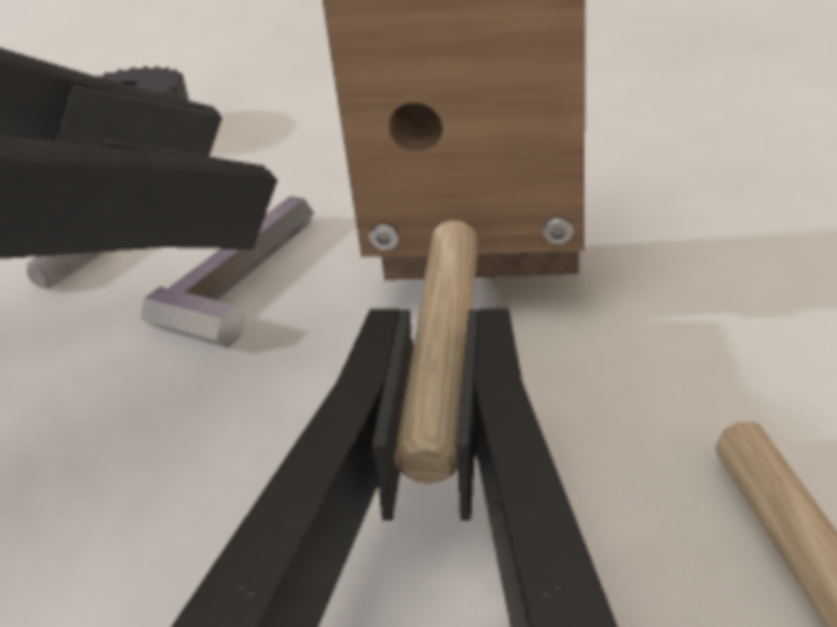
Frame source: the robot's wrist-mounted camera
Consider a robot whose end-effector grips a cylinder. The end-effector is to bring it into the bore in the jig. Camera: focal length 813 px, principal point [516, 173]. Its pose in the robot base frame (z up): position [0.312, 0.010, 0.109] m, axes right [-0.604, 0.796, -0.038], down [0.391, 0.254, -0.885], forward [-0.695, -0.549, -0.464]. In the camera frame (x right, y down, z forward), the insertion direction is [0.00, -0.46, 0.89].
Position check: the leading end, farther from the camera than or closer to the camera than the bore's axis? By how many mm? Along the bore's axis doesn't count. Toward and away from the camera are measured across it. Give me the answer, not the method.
farther, 21 mm
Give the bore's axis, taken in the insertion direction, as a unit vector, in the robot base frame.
[-0.80, -0.60, 0.00]
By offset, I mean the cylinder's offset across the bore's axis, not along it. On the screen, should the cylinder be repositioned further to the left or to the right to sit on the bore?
It should be repositioned further to the left.
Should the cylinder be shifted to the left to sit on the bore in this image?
Yes
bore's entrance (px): [415, 127]
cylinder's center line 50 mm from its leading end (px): [431, 424]
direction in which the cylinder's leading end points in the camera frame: [0.00, -0.46, 0.89]
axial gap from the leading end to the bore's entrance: 3 mm
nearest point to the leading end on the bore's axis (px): [414, 133]
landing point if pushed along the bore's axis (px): [456, 229]
